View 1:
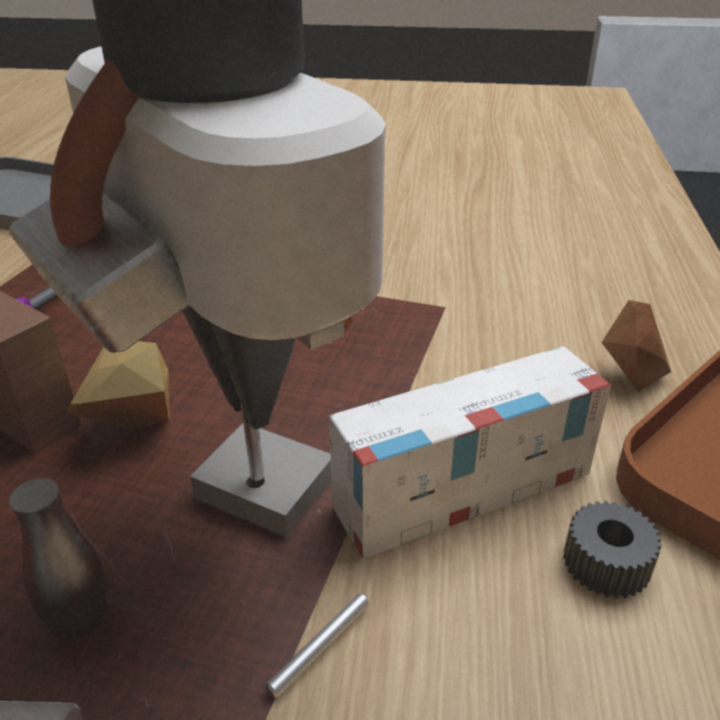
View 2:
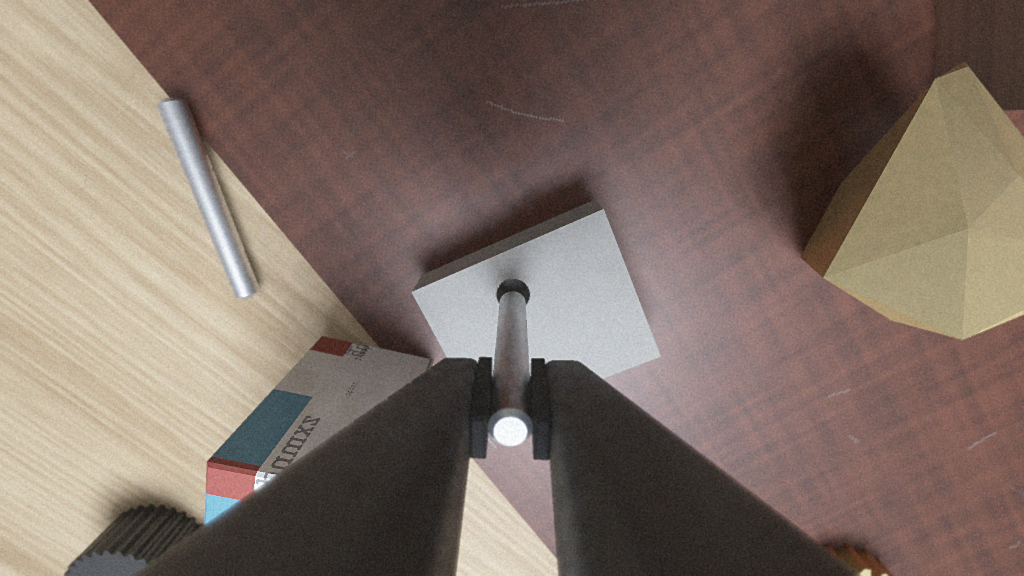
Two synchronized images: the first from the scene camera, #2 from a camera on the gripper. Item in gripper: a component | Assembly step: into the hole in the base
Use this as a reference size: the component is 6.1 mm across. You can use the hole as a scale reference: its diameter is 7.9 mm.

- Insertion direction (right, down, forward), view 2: [0.01, -0.32, 0.95]
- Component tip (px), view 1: [257, 476]
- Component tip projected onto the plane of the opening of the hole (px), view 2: [512, 299]
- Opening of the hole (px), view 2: [513, 294]
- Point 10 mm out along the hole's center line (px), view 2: [512, 310]
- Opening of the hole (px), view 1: [255, 481]
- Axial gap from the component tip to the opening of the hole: 2 mm
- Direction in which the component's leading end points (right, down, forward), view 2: [0.01, -0.31, 0.95]
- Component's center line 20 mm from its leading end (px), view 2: [511, 339]
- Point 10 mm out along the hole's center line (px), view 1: [253, 464]
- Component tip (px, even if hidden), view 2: [512, 302]
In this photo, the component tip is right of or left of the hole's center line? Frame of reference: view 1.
Right
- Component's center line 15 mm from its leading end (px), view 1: [254, 450]
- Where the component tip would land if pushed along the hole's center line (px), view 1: [257, 480]
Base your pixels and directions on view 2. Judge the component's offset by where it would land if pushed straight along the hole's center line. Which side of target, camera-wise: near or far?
Far.
